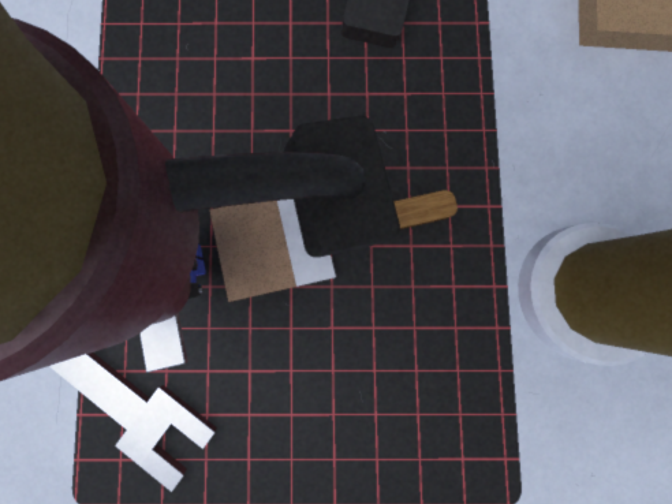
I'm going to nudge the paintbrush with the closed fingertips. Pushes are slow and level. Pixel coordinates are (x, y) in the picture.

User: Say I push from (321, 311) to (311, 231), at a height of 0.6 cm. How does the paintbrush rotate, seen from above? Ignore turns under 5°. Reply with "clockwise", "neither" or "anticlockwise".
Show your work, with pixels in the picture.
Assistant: In the picture, it goes mostly up.
The center of mass is at (310, 235).
The push's line passes through the center of mass.
Pushing up, through the center of mass, slides it with almost no turn.
Answer: neither
